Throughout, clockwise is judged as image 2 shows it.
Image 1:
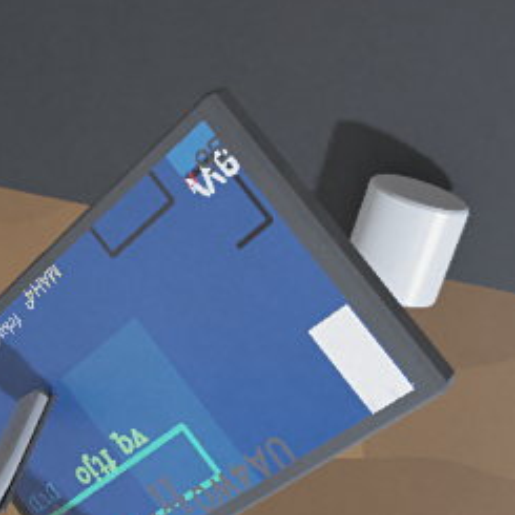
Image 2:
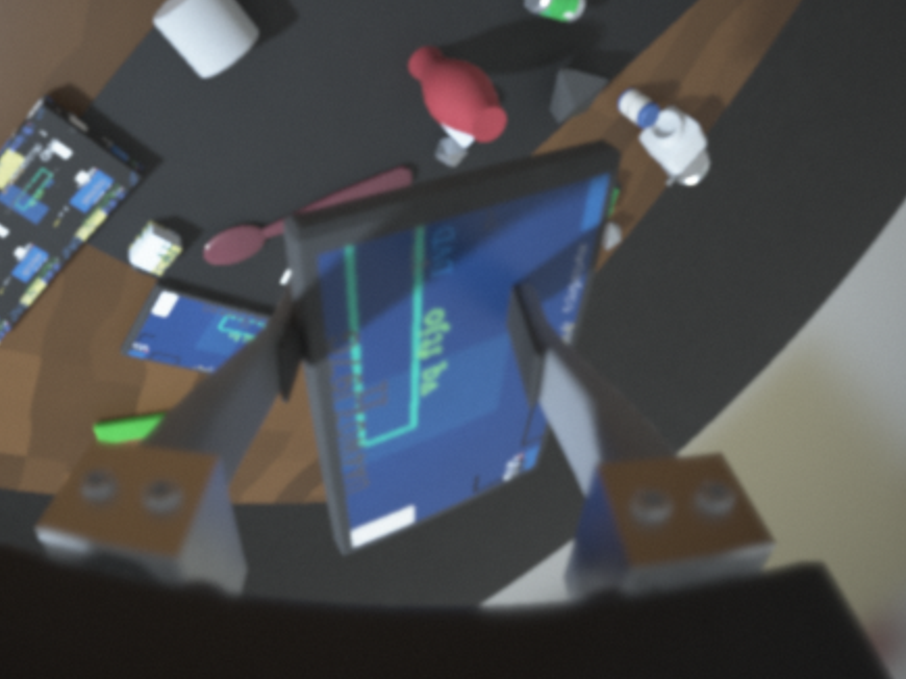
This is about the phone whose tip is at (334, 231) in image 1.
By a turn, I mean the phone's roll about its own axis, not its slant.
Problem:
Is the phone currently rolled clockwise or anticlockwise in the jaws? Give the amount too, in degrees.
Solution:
Anticlockwise, 28.0°

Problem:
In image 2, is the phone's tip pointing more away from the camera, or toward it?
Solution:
Away

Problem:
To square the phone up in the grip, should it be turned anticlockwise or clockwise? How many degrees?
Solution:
Clockwise, 28.0°
